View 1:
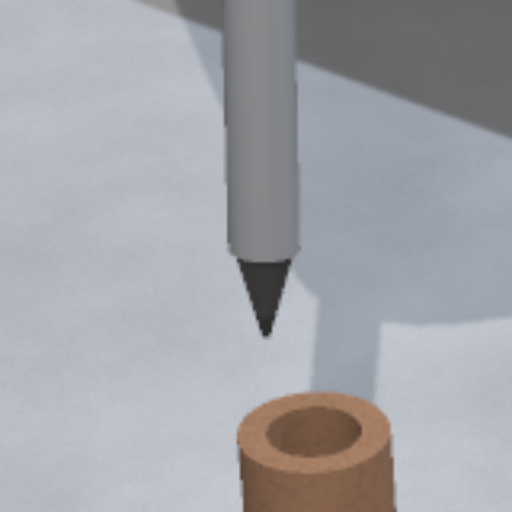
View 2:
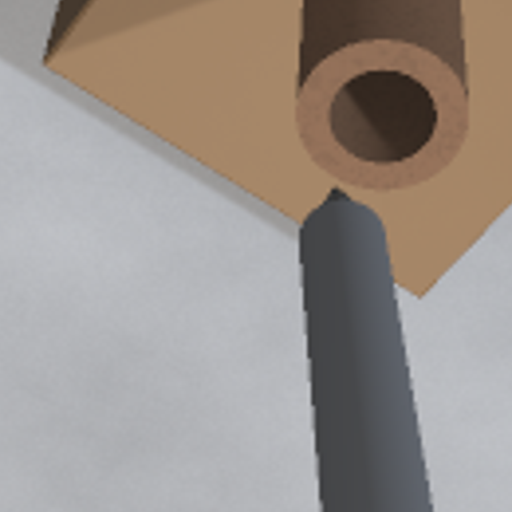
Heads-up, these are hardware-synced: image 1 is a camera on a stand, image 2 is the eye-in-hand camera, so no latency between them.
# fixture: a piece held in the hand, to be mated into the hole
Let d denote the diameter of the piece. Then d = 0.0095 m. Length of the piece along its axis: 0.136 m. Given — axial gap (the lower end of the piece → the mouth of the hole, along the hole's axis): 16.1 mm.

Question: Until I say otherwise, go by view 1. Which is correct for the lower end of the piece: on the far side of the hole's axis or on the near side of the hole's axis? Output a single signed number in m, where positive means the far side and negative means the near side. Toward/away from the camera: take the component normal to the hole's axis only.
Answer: -0.001
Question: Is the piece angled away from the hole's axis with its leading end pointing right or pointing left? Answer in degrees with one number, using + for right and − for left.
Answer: -3
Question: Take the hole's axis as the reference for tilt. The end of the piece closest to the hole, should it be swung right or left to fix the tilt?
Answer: It should be swung right.
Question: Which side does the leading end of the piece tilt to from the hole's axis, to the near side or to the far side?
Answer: Near side
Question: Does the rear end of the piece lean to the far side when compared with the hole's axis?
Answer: Yes
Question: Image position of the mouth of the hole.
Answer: (314, 431)
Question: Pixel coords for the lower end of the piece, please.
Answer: (266, 336)
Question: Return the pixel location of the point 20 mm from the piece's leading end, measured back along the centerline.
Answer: (262, 197)
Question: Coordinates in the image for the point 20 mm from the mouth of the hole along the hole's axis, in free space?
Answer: (304, 306)
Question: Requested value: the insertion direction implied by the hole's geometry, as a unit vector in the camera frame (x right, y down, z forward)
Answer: [-0.04, 0.80, 0.60]
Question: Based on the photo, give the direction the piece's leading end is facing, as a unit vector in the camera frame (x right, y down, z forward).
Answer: [-0.07, 0.88, 0.46]
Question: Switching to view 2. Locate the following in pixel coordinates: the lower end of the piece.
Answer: (336, 190)
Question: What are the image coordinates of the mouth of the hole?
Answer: (382, 117)
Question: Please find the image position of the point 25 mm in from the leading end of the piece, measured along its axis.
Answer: (349, 292)
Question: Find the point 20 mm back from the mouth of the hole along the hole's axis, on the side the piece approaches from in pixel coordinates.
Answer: (383, 209)
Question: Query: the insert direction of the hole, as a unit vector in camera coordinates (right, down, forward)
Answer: [-0.03, -0.63, 0.77]
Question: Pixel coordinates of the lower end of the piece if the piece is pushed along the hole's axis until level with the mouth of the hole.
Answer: (338, 117)
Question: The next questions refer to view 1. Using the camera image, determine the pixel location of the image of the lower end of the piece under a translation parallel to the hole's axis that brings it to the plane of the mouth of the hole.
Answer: (274, 436)
